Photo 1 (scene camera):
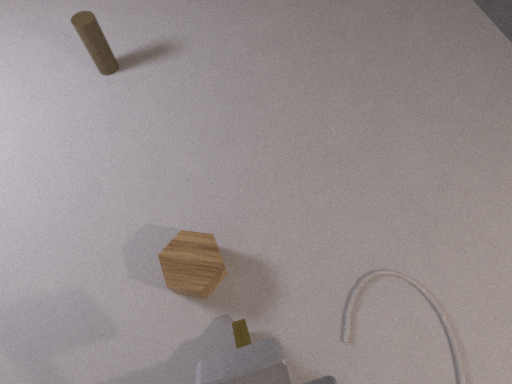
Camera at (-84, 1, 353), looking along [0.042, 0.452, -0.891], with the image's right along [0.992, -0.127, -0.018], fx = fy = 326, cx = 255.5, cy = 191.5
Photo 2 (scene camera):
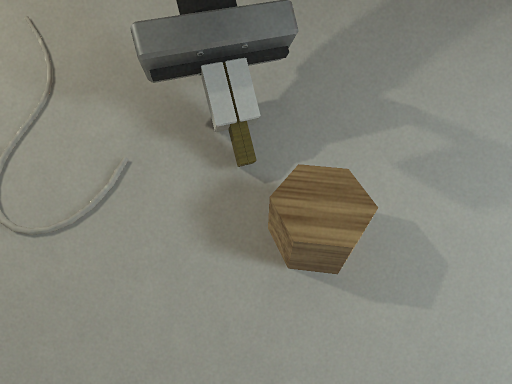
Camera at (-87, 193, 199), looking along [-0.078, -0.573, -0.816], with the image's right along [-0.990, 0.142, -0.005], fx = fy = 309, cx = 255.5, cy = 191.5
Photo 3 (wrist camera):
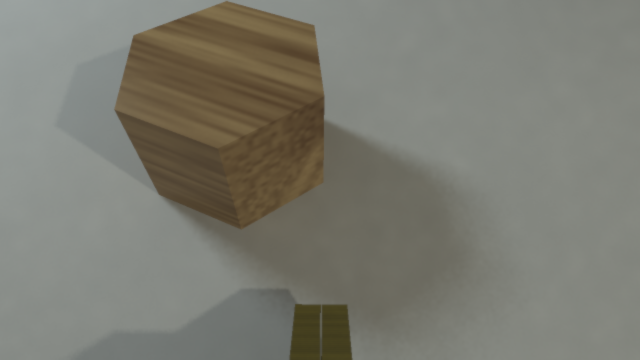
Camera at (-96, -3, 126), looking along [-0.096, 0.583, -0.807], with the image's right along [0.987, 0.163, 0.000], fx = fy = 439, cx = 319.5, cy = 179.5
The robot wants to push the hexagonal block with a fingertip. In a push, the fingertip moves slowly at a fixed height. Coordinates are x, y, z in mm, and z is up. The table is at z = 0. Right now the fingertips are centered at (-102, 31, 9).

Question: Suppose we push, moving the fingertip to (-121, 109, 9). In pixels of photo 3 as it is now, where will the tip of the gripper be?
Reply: (303, 115)

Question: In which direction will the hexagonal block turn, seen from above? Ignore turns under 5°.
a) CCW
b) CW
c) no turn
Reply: a
